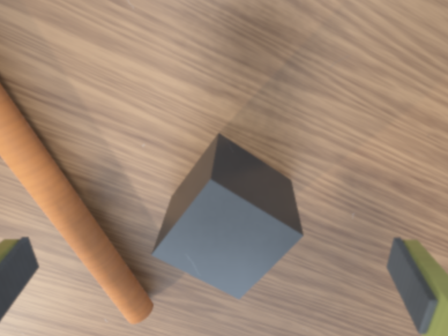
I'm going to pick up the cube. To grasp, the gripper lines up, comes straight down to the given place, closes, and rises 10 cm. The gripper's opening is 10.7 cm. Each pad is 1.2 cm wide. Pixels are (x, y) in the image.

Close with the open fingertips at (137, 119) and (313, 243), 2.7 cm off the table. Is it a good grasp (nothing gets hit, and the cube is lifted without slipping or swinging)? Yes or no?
Yes
